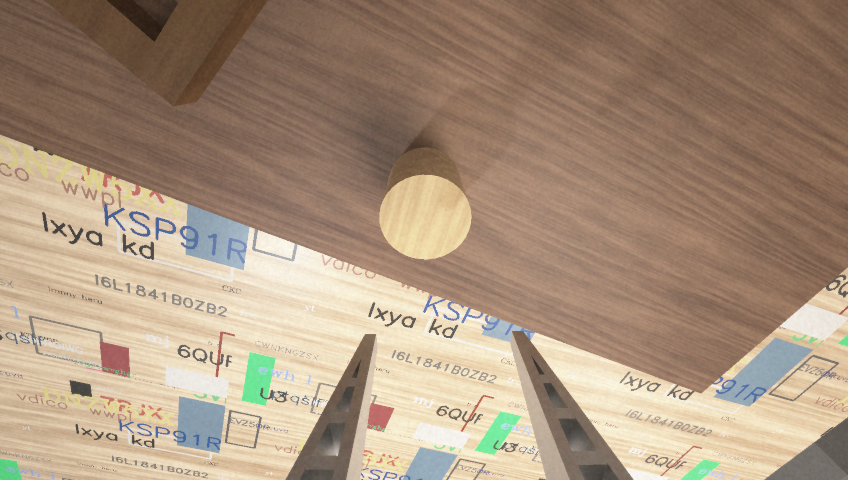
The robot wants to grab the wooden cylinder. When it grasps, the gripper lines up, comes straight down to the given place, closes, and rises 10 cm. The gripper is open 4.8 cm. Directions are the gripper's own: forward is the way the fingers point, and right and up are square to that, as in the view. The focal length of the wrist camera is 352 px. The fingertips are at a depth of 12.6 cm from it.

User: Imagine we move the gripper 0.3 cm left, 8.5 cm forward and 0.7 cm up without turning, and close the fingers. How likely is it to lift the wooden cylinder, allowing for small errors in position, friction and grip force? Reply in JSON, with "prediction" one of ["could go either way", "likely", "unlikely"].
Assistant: {"prediction": "could go either way"}
